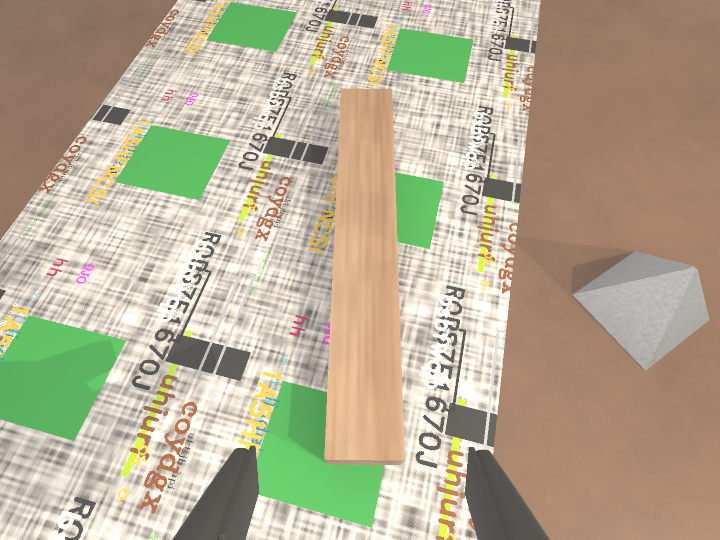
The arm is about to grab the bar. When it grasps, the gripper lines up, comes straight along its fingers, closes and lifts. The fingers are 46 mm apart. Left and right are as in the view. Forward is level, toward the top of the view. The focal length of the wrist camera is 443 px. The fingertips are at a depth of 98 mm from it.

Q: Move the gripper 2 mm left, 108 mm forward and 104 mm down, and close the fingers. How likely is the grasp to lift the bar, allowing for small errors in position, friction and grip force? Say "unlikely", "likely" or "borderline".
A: borderline

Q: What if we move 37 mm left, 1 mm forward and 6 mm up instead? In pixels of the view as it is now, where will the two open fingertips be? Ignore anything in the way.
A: (75, 460) and (293, 462)

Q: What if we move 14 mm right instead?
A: (322, 468) and (531, 470)

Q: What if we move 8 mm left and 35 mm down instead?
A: (255, 476) and (414, 478)

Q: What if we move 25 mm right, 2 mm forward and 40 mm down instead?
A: (367, 470) and (519, 471)
